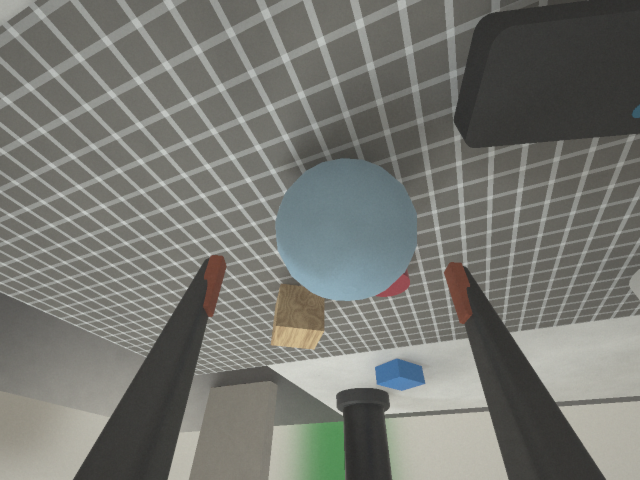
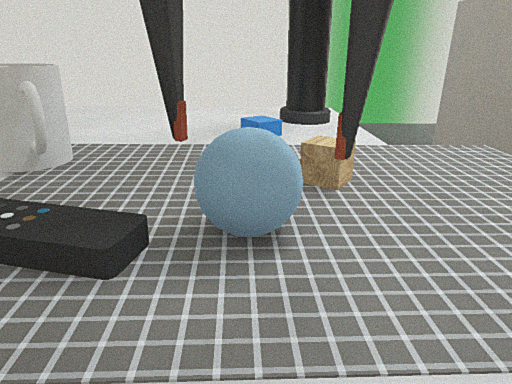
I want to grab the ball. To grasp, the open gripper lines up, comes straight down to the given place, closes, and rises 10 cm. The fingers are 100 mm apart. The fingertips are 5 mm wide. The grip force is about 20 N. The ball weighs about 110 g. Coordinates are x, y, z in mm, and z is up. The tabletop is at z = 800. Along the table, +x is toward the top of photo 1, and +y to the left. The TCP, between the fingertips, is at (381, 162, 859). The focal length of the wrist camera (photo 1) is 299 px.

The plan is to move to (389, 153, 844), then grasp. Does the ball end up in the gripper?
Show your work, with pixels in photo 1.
Open fingertips: (248, 224) and (461, 231)
Their height above the table: 44 mm
Way in: clear.
The fingers overlap it by 26 mm from their tips.
Width at the pads: 66 mm
Once gripped, the pads press on it about 20° from head-on.
Weight: about 110 g
Center of mass: (345, 230), 11 mm horizontally from the middle of where it's gripped
The pads can hold that.
Answer: Yes.
